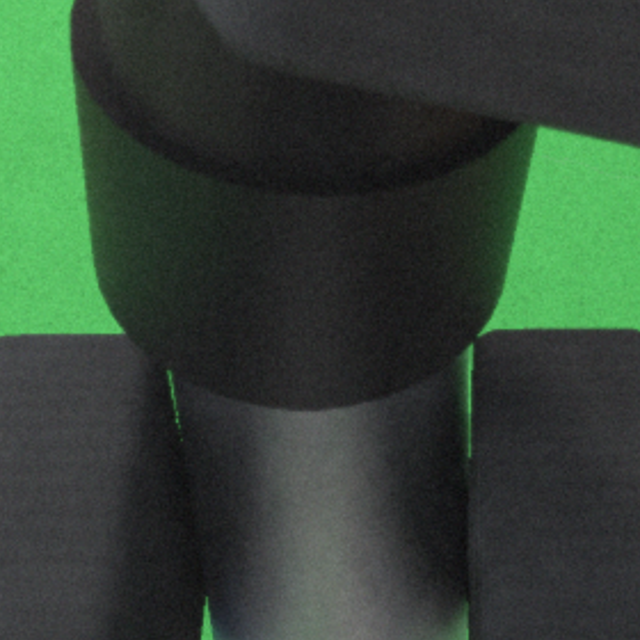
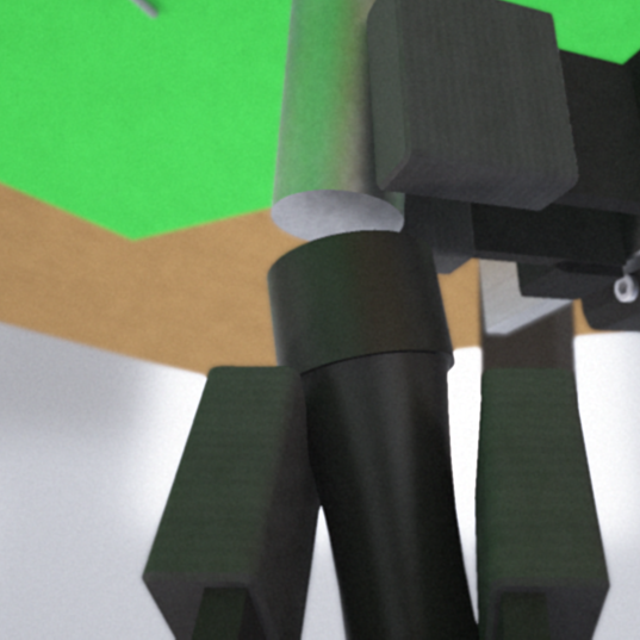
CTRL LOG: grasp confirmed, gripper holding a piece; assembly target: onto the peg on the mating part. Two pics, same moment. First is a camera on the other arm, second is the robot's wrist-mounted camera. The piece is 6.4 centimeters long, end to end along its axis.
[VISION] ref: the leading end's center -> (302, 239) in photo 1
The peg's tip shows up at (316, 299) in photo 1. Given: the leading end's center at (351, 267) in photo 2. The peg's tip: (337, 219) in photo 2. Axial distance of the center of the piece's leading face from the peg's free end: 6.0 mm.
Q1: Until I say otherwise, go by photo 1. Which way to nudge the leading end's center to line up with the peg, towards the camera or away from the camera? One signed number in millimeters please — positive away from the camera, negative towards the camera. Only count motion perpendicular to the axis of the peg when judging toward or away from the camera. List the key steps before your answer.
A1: Photo 1: leading end at (302, 239), peg at (316, 299)
Photo 2: leading end at (351, 267), peg at (337, 219)
Let g be the gap along the axis, d the offset away from photo 1's camera, and s the offset to the right in photo 1
s ≈ -0.5 mm
In photo 1 it looks 3.1 mm out along the axis: 0.75 g + 0.66 d = 3.1
In photo 2 it looks 2.0 mm across the axis (right is positive): -0.98 d + 0.19 s = 2.0
Solving: g = 6.0 mm, d = -2.1 mm
Answer: 2.1
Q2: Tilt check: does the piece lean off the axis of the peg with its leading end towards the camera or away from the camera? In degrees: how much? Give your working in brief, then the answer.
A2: If it were straight, the piece would be seen about 51° from end-on
It's seen about 41° from end-on
Its tail end leans 51 - 41 = 10° towards the camera, so its leading end points away from the camera
Answer: 10° away
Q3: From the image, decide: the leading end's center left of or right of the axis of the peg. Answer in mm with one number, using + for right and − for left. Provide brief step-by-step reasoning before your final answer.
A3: Leading end at (302, 239), peg at (316, 299)
Gap along the axis ≈ 6.0 mm
Pushed straight on, it lands at (309, 326)
Its miss has a component of 8.8 px left
Scale that way ≈ 18.66 px/mm
Offset = 8.8 / 18.66 = 0.5 mm
Answer: -0.5
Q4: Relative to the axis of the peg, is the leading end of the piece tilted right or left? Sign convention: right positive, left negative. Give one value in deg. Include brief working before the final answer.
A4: Leading end at (302, 239)
10 mm back along its center line: (310, 95)
If it were straight, that would be at (289, 71)
The difference has a component of 19.3 px right
At about 21.74 px/mm, that's 19.3 / 21.74 = 0.9 mm
Its tail end leans asin(0.9 / 10) = 5° that way, so its leading end points left
Answer: -5
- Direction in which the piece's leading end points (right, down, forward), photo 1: [-0.08, 0.71, 0.70]
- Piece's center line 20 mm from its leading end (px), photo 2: (377, 424)
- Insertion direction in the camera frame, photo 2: [0.01, -0.94, 0.35]
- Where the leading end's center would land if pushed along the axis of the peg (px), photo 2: (353, 223)
